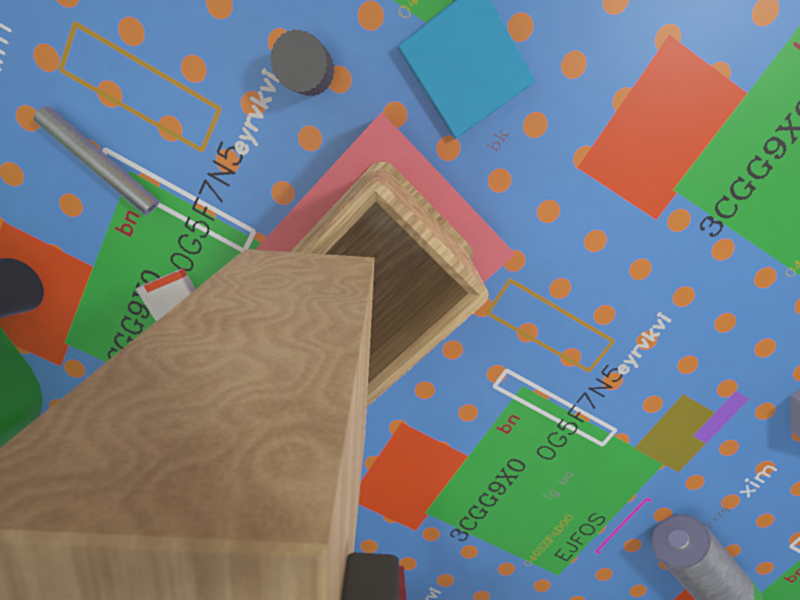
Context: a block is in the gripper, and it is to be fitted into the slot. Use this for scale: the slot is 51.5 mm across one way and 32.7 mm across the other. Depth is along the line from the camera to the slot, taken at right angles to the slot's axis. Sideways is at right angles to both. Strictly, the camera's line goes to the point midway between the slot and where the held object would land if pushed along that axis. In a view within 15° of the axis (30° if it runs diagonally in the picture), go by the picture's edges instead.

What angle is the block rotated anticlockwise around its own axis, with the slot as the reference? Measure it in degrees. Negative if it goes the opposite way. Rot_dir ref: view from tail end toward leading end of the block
41
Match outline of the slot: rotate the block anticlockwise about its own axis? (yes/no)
no
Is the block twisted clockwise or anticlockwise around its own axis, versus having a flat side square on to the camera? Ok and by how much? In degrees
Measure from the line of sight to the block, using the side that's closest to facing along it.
19° anticlockwise
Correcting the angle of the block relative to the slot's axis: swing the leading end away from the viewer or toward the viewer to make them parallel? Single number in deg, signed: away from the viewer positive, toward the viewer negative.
0
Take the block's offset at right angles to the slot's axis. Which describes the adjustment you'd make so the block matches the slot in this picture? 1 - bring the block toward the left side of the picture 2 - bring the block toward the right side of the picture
2
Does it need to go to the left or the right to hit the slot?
right
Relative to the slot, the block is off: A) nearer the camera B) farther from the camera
B
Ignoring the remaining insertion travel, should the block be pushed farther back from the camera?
No.
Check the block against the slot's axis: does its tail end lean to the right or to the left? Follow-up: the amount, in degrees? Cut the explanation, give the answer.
1° right
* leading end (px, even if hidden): (310, 347)
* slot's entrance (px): (351, 320)
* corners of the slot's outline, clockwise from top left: (375, 202), (469, 295), (331, 420), (238, 343)
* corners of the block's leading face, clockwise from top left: (248, 251), (371, 259), (363, 431), (256, 425)
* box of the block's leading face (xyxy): [248, 251, 371, 431]
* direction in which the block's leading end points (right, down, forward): [-0.01, -0.35, 0.94]
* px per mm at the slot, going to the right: 3.9
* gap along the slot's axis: 0.75 cm
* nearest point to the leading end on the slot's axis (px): (348, 332)
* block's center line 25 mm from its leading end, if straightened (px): (286, 403)
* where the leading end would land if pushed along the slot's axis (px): (315, 335)
